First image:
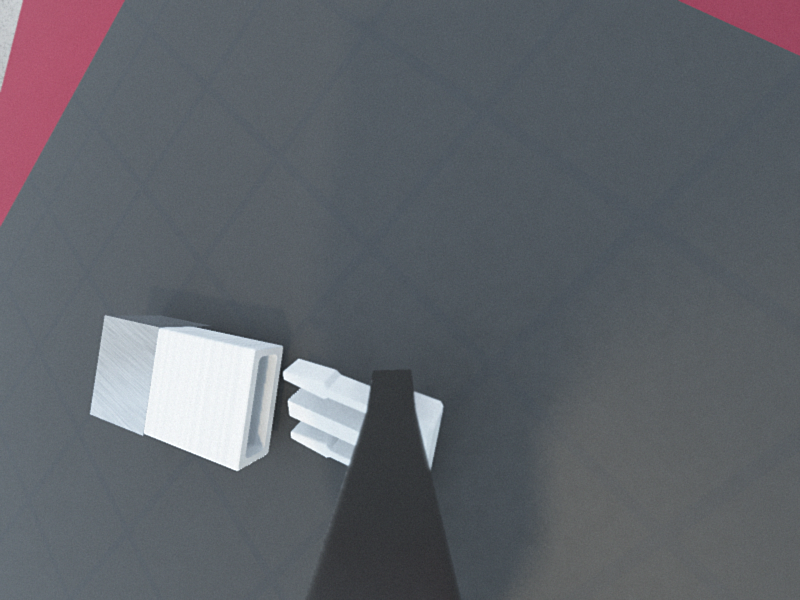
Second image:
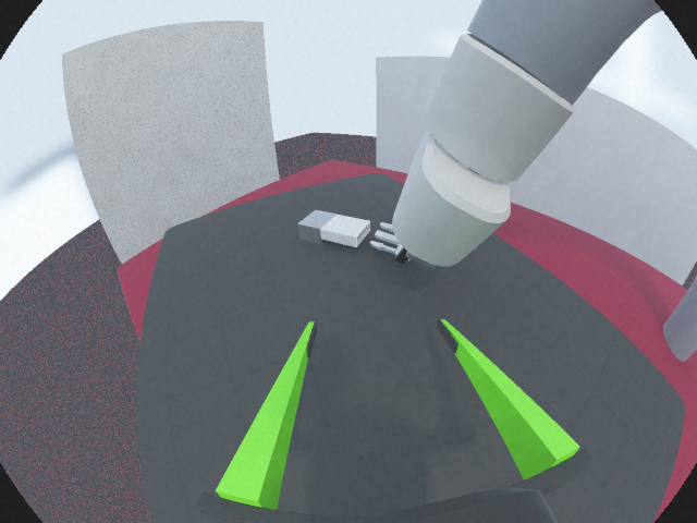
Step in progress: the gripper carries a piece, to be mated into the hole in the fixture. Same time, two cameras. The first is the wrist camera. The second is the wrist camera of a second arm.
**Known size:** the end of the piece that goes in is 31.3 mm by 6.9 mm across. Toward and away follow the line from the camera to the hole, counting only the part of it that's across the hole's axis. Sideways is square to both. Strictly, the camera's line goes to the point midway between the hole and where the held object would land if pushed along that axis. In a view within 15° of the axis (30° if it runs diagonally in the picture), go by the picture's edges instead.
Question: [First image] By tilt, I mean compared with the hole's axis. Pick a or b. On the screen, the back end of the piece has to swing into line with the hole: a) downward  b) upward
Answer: b

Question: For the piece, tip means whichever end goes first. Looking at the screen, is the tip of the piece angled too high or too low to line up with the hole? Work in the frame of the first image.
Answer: Too high

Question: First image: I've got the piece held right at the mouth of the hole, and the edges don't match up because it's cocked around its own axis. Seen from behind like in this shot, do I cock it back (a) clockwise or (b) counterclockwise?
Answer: a

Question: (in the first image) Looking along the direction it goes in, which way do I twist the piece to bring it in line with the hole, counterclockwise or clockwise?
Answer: Twist it 28° clockwise.

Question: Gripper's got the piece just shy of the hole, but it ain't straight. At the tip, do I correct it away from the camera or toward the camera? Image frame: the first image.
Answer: Away

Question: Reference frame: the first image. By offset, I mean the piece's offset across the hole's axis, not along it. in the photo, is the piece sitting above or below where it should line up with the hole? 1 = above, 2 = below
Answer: 1

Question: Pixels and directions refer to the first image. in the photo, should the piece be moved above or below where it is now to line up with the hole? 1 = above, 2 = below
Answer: 2

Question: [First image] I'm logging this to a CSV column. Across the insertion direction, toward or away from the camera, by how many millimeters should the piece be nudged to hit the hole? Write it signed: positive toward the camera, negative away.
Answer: -2.1

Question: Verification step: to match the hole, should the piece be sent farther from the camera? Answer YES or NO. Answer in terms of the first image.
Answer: YES

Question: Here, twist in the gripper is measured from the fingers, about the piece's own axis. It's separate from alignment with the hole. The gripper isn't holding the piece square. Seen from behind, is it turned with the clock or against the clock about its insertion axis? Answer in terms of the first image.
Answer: It's turned against the clock.
